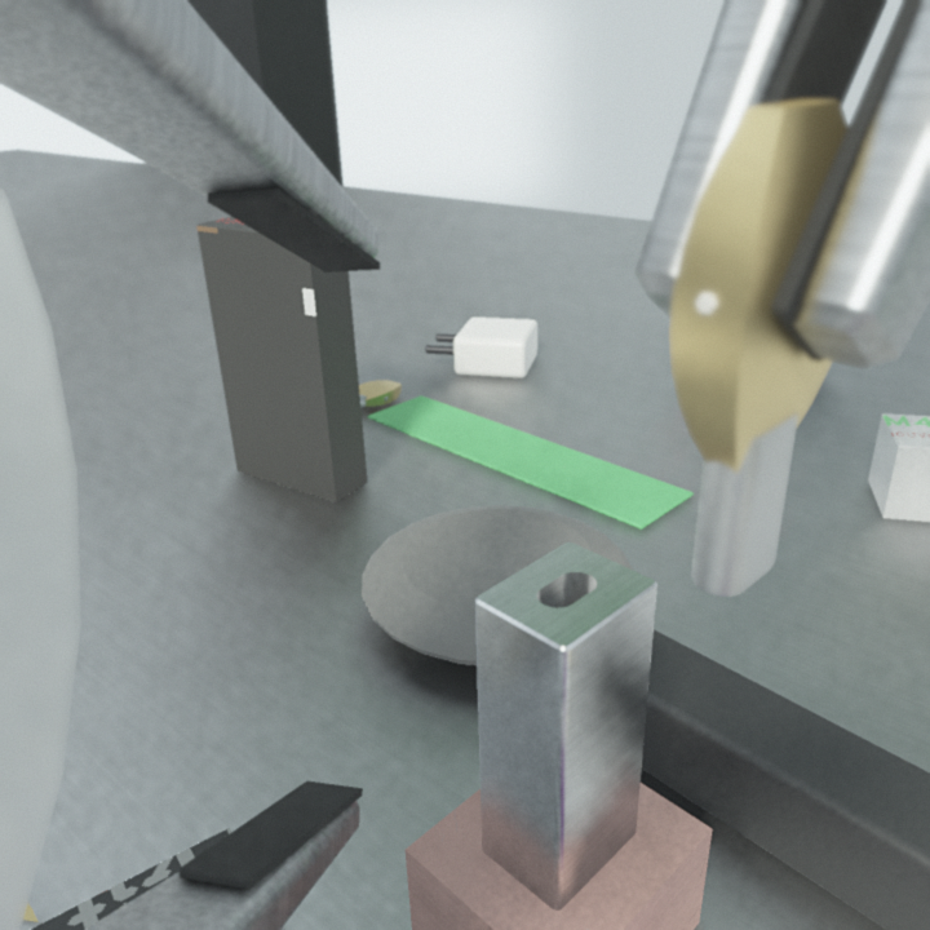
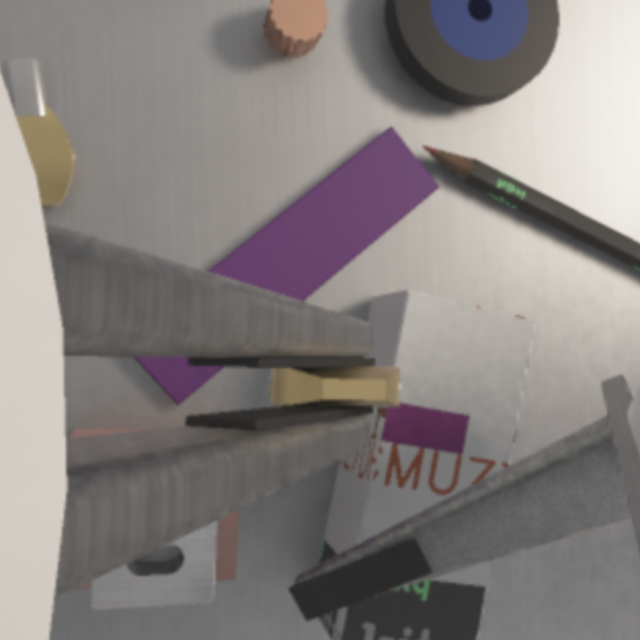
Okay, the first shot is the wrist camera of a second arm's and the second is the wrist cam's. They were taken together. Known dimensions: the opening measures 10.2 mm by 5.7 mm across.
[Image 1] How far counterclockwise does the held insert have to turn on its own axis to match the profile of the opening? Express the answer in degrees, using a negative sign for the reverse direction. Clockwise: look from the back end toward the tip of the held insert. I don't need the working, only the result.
0

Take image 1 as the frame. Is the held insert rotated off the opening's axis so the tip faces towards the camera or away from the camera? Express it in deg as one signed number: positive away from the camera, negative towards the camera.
0

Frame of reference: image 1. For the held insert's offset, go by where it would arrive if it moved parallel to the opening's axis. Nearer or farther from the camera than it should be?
nearer

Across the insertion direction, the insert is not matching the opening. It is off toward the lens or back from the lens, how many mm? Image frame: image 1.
Toward the lens, 38 mm.

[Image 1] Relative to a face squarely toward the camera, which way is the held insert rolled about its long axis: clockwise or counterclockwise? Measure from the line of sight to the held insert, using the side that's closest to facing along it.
Clockwise

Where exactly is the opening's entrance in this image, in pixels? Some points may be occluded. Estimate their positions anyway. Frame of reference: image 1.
(567, 589)

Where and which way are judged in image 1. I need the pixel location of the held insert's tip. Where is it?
(733, 570)

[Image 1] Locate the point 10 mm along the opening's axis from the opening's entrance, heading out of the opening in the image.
(568, 529)

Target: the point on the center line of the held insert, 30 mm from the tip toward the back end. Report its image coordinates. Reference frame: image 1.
(781, 206)

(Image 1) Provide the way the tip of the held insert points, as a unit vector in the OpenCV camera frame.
[0.03, 0.90, 0.44]

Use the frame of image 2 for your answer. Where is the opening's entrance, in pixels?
(155, 560)

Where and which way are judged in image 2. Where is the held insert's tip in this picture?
(306, 378)

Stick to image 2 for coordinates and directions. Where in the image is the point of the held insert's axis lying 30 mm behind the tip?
(344, 387)

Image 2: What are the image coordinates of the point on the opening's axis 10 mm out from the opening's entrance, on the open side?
(155, 572)

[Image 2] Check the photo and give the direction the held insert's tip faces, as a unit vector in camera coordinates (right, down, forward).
[-0.34, 0.02, 0.94]

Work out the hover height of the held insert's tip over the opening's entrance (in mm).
30 mm

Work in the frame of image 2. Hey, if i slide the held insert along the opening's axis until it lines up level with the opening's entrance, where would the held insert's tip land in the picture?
(281, 373)

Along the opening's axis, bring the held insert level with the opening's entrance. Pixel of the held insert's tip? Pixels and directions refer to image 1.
(700, 818)

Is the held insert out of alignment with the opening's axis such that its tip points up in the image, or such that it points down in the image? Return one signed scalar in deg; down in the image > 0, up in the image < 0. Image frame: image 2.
0
